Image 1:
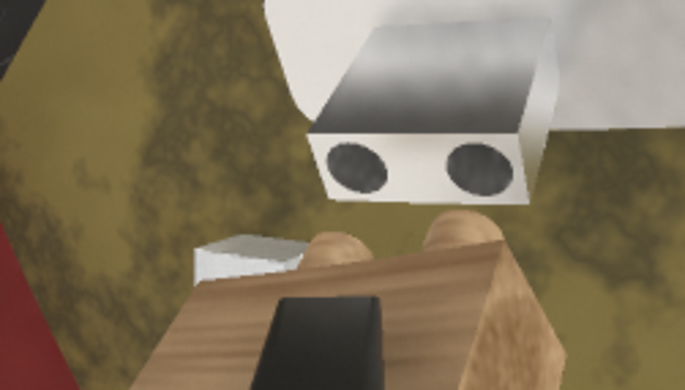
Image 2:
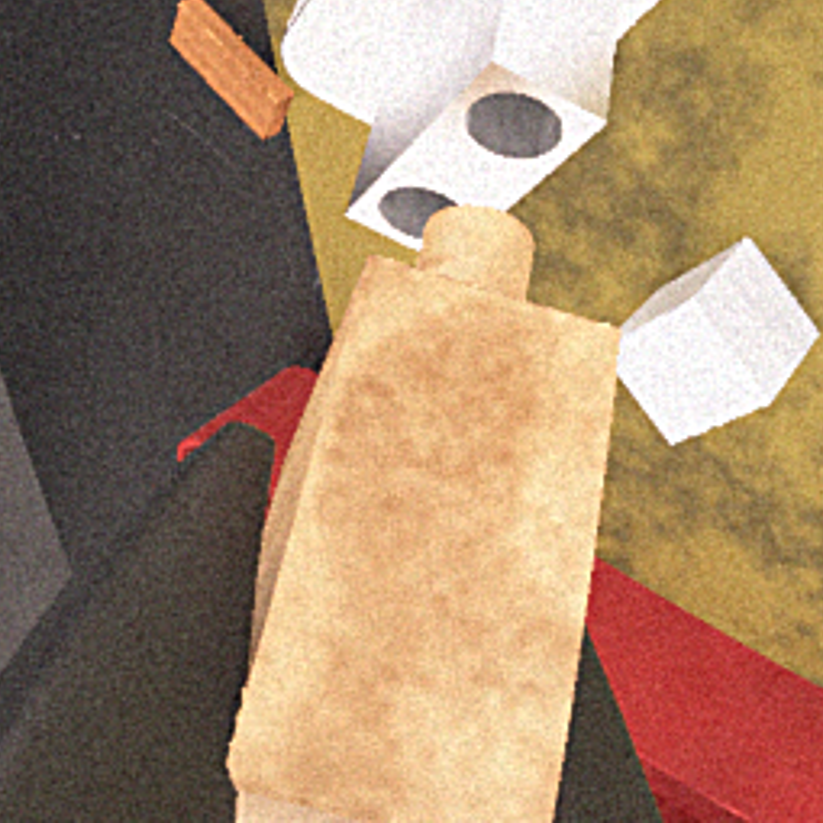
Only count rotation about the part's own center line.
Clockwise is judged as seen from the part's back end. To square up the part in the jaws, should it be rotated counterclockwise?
No
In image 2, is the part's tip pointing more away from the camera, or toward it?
Away
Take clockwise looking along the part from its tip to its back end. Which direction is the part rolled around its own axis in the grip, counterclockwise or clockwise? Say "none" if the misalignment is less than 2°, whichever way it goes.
Clockwise
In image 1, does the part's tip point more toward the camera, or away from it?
Away
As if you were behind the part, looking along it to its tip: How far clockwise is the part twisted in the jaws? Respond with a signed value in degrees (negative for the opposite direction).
-25
